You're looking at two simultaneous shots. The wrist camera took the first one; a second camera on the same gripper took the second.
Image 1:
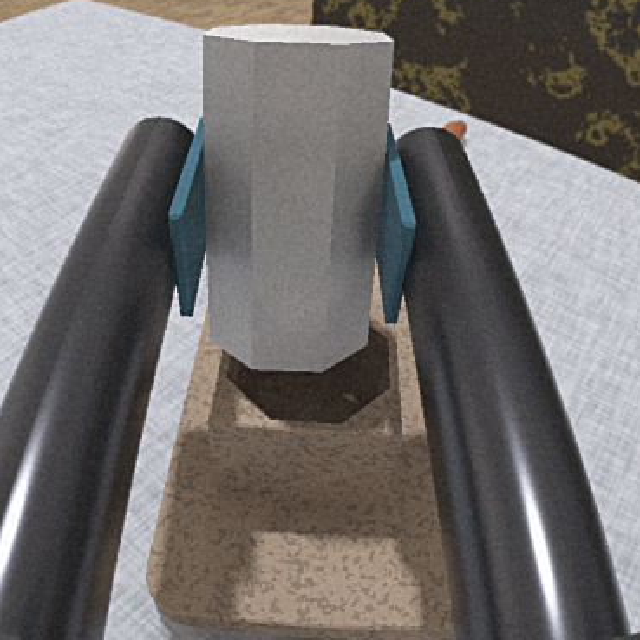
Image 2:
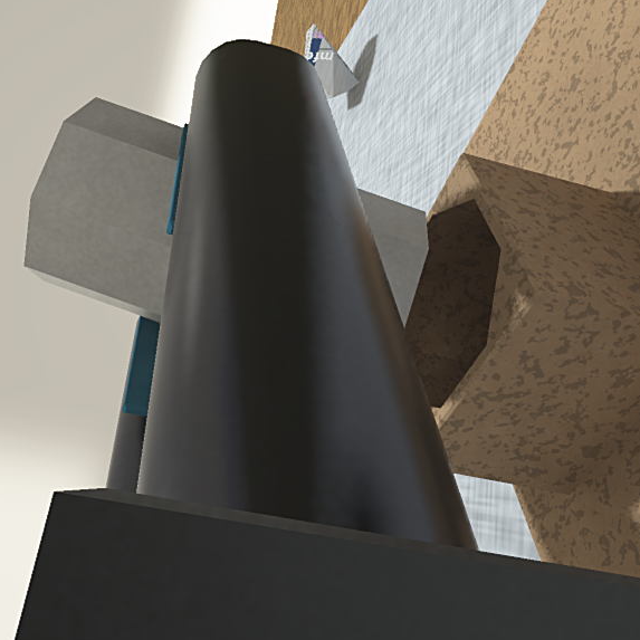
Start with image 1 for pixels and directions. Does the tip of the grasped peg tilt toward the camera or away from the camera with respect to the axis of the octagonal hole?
toward
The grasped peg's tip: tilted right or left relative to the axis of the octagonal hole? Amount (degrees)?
0°
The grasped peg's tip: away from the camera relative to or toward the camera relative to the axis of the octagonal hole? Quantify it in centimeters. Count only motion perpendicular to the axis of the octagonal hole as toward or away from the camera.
away, 0.31 cm
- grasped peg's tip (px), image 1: (289, 325)
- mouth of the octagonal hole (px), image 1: (310, 357)
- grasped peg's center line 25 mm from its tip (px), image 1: (293, 196)
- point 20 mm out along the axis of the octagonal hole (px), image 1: (315, 275)
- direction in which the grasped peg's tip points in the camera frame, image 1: [-0.04, 0.92, 0.40]
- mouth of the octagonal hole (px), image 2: (436, 304)
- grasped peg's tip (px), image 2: (387, 304)
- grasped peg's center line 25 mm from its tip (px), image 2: (232, 249)
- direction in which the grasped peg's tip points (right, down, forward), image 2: [0.94, 0.33, -0.03]
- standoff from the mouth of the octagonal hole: 0.51 cm
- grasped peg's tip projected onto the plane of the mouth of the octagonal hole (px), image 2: (418, 311)
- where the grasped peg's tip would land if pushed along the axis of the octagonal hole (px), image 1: (288, 344)
